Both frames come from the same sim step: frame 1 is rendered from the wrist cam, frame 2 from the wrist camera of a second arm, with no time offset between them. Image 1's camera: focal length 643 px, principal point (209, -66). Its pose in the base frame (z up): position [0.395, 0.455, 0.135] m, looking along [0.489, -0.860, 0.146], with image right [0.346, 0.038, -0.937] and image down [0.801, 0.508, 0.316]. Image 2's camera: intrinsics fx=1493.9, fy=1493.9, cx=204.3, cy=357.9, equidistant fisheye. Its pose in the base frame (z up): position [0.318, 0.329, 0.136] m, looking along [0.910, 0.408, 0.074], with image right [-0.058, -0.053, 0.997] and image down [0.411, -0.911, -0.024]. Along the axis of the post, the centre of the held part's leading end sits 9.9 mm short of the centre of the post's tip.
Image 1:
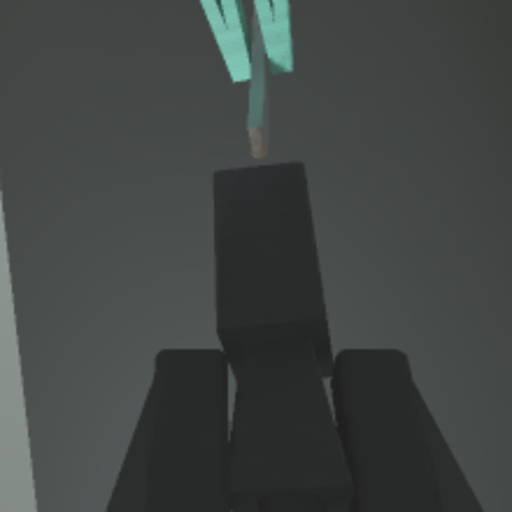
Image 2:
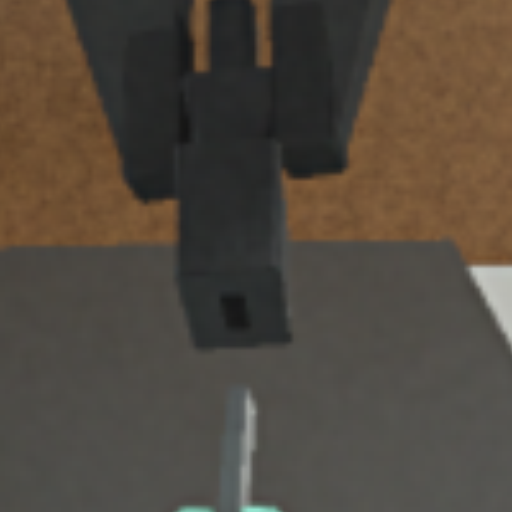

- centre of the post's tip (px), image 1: (258, 142)
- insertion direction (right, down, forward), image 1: [0.09, -0.55, 0.83]
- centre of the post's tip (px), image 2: (241, 399)
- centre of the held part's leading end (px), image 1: (265, 199)
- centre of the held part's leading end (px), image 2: (235, 312)
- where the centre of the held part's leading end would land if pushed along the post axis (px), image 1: (266, 137)
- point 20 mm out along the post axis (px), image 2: (254, 237)
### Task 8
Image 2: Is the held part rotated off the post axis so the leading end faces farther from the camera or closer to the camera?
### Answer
closer
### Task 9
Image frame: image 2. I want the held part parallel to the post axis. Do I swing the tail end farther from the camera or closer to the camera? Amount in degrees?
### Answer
closer, 6 degrees
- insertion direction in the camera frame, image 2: [-0.08, 0.91, -0.41]
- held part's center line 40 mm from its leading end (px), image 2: (232, 43)
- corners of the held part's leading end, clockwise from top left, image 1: (211, 169), (303, 159), (313, 225), (231, 234)
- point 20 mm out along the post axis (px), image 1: (253, 280)
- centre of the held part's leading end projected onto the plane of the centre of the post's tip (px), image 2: (228, 394)
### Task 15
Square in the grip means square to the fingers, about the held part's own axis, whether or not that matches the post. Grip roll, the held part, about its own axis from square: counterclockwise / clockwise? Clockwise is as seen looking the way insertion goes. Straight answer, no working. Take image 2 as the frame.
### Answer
counterclockwise
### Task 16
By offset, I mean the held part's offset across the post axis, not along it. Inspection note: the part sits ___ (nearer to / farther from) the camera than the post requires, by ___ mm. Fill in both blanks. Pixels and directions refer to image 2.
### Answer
Nearer to, 0.9 mm
